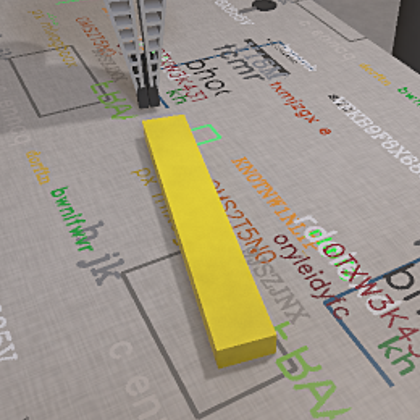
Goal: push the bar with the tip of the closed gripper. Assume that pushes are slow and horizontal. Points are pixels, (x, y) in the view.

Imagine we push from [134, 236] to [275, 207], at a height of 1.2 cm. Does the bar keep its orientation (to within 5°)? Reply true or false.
false
